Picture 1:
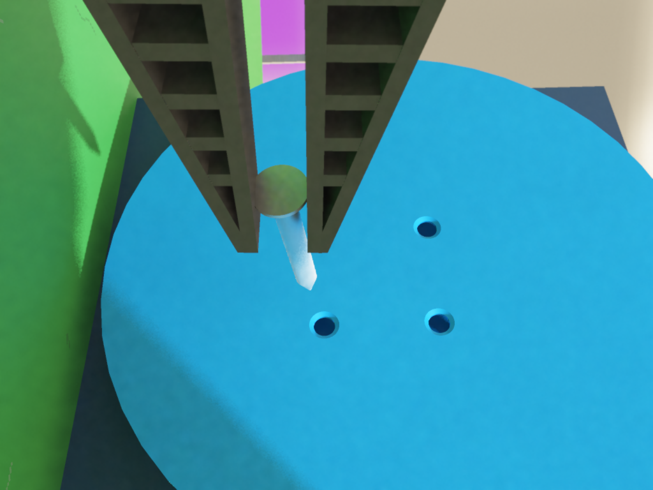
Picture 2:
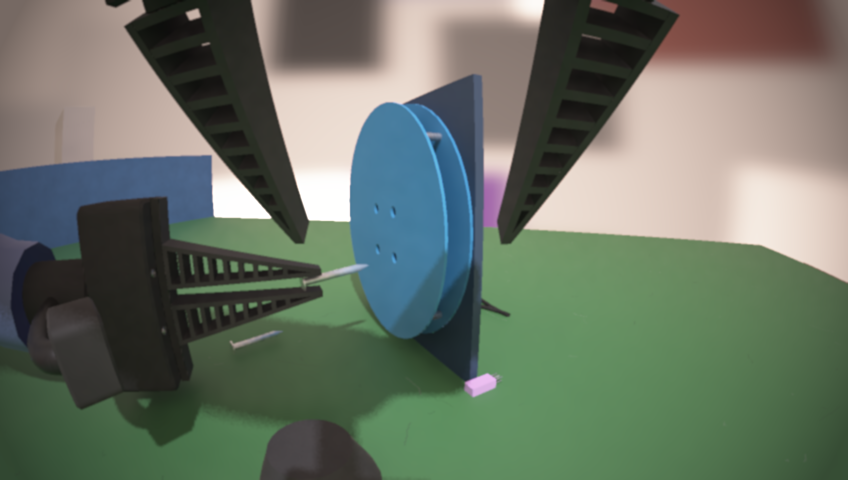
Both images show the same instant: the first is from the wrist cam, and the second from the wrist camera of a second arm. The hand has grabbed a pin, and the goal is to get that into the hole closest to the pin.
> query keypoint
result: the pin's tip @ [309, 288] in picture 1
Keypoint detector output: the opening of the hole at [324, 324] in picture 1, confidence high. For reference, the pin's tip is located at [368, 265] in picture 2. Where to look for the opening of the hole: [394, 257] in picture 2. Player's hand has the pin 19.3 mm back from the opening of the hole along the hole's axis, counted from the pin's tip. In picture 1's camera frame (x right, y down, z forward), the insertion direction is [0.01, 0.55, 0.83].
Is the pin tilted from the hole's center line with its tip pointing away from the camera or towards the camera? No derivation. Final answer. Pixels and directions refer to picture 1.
away

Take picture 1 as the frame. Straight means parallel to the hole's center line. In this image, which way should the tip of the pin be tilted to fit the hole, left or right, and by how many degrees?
Left, 5 degrees

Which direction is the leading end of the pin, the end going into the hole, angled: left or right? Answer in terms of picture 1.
right

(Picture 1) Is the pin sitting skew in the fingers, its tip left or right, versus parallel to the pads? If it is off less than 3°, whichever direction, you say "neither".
right

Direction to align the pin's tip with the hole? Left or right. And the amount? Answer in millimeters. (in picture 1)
3 mm right

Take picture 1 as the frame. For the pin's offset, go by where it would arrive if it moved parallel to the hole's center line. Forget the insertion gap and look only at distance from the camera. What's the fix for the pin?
Move it toward the camera.

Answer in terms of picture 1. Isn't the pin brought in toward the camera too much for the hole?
No

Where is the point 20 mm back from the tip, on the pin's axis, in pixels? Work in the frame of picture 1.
[299, 254]

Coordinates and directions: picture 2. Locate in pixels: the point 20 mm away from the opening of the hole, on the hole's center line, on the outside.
[367, 260]

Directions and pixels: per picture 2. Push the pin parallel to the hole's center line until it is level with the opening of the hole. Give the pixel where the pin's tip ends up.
[394, 261]

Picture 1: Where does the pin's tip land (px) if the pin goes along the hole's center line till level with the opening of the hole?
[312, 323]

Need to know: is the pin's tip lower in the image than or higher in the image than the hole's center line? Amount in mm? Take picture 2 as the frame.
3 mm lower

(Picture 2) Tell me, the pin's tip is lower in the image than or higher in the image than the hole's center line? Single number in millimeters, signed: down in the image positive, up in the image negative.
+3
